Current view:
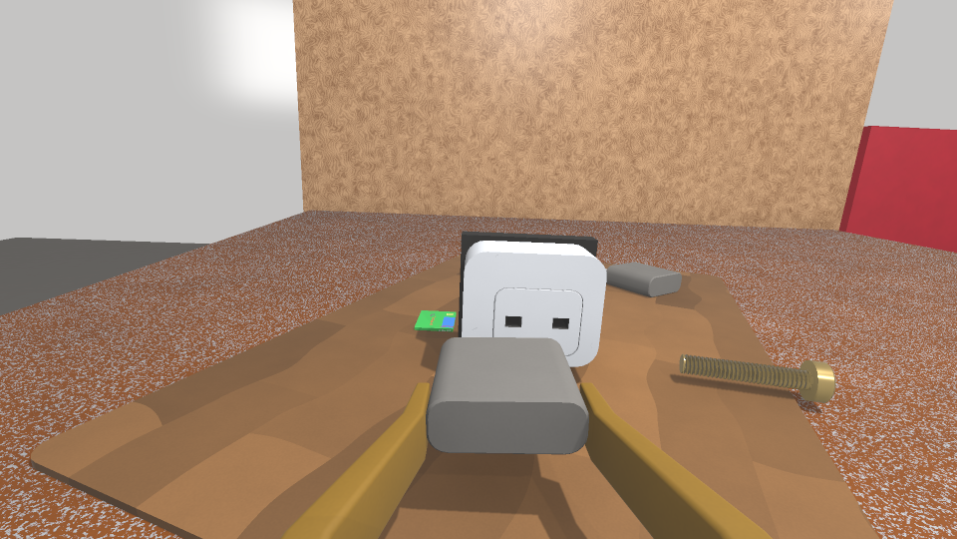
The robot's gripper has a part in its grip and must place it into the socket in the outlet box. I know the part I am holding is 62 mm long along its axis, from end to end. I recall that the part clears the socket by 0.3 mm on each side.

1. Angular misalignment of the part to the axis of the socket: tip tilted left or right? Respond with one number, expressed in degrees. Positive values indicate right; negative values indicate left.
1
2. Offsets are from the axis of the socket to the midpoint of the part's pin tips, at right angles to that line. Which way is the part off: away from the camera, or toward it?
toward
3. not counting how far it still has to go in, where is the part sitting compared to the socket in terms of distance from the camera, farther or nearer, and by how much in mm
nearer, 5.1 mm
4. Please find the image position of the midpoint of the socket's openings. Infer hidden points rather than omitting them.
[537, 322]
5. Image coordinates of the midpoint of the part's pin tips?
[499, 341]
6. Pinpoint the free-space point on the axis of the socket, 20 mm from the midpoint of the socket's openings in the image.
[543, 339]
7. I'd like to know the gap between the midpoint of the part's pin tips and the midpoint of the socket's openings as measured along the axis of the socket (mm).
22.8
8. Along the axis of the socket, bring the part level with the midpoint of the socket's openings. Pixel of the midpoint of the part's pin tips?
[497, 322]
